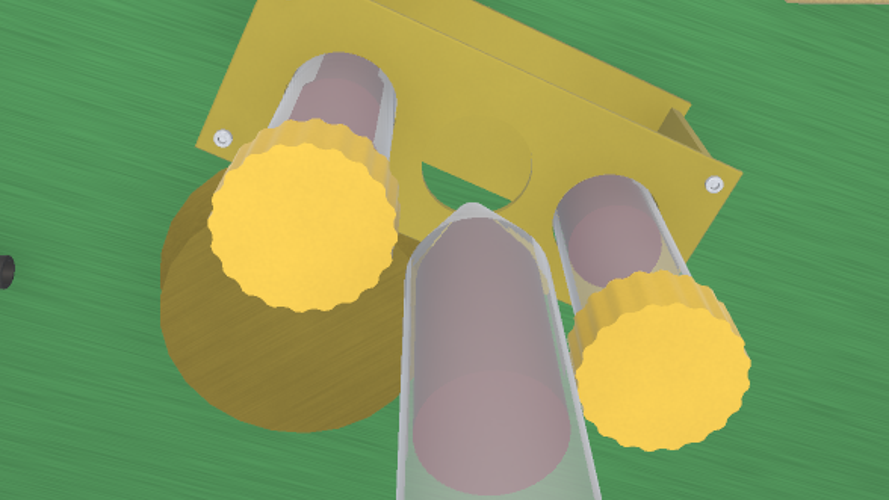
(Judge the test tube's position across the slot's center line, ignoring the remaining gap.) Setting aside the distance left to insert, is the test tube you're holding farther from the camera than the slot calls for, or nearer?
Nearer
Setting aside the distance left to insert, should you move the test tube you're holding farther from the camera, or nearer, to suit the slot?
Farther
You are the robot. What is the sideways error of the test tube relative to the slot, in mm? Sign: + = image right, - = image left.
-2.0 mm
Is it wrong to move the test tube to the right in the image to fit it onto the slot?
No
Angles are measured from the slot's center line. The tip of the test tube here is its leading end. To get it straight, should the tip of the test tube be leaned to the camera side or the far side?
Lean it 3° to the far side.
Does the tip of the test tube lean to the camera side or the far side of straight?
It leans to the camera side, by 3°.
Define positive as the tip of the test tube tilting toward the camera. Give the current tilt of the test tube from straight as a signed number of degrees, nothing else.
3
